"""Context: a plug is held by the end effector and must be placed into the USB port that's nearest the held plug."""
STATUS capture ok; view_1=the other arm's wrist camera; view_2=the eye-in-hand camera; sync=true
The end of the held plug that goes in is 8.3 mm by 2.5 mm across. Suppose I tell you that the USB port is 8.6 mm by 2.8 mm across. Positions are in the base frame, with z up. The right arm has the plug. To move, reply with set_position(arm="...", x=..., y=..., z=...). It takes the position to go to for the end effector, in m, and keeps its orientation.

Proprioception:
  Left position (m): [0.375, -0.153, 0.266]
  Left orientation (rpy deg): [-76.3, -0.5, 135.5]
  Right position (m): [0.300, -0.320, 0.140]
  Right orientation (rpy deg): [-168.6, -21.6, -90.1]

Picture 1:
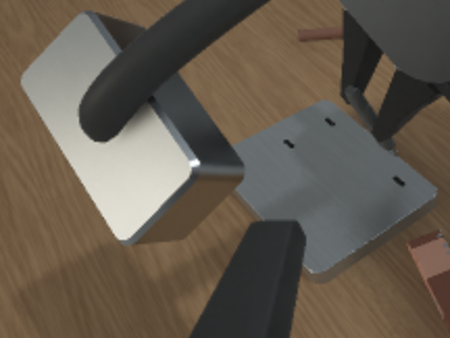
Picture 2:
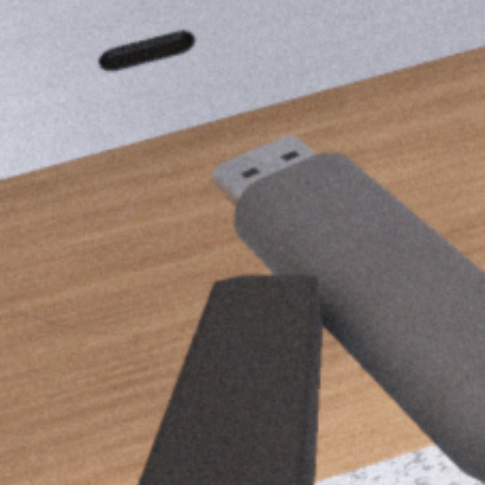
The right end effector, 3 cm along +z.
set_position(arm="right", x=0.300, y=-0.320, z=0.170)
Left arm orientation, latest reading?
[-76.3, -0.5, 135.5]
